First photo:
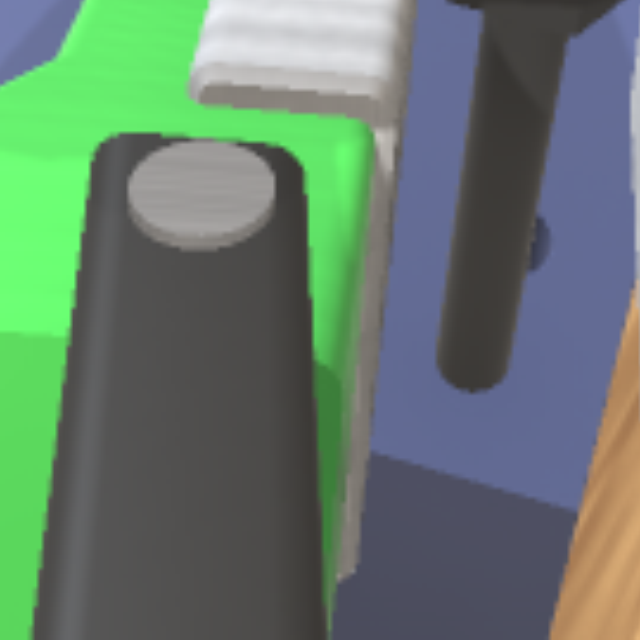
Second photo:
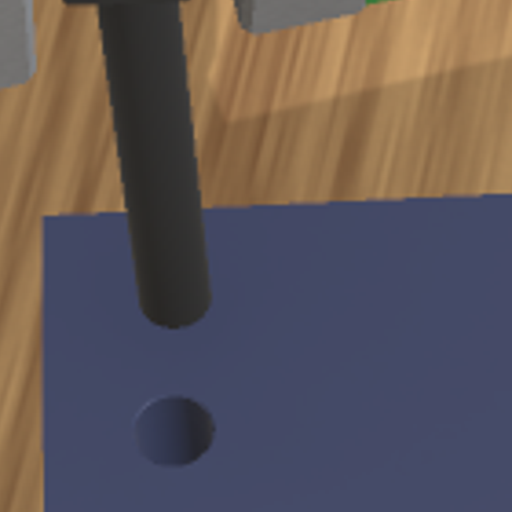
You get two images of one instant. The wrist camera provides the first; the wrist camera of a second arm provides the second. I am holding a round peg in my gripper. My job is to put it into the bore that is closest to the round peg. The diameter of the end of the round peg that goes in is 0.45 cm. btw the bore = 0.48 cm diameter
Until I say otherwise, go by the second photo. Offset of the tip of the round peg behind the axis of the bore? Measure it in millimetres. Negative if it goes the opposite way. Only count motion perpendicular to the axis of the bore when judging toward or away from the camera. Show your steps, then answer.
The second photo: leading end at (175, 302), bore at (173, 430)
The first photo: leading end at (471, 362), bore at (514, 239)
Let g be the gap along the axis, d the offset away from the second photo's camera, and s the offset to the right in the second photo
s ≈ 1.2 mm
In the second photo it looks 7.8 mm out along the axis: 0.49 g + 0.87 d = 7.8
In the first photo it looks -7.3 mm out along the axis: 0.55 g - 0.84 d + 0.01 s = -7.3
Solving: g = 0.2 mm, d = 8.8 mm
=> 8.8
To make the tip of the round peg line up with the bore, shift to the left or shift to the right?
Left
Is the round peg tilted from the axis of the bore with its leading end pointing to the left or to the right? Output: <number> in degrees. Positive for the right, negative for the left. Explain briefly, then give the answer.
Leading end at (175, 302)
20 mm back along its center line: (153, 123)
If it were straight, that would be at (153, 123)
The difference has a component of 0.0 px to the right
At about 17.57 px/mm, that's 0.0 / 17.57 = 0.0 mm
Its upper end leans asin(0.0 / 20) = 0° that way
=> 0
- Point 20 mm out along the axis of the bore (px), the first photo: (548, 41)
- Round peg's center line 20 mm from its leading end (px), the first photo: (503, 166)
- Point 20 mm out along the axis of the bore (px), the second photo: (149, 258)
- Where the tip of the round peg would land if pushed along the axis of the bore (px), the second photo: (175, 303)
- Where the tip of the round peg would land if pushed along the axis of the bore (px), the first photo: (471, 364)
